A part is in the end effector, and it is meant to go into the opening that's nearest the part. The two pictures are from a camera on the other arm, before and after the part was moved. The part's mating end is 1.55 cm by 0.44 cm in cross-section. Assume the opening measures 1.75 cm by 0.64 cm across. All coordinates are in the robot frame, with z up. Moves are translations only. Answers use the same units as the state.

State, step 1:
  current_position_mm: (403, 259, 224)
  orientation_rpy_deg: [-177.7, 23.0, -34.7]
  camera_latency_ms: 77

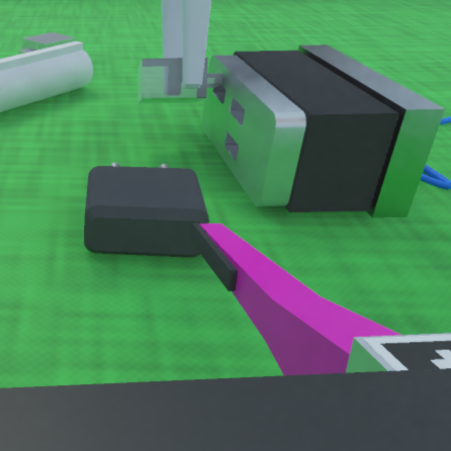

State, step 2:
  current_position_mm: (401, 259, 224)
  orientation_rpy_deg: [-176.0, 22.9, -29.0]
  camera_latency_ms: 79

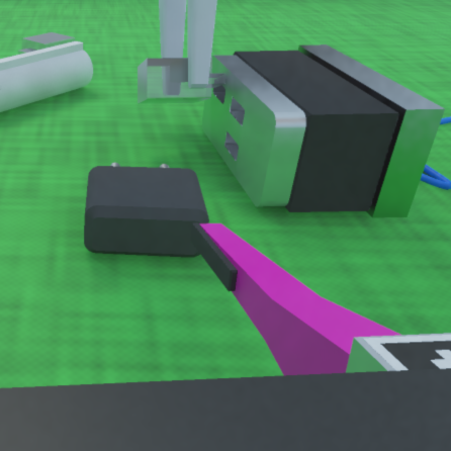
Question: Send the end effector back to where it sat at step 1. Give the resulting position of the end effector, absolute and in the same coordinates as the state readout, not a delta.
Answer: (403, 259, 224)
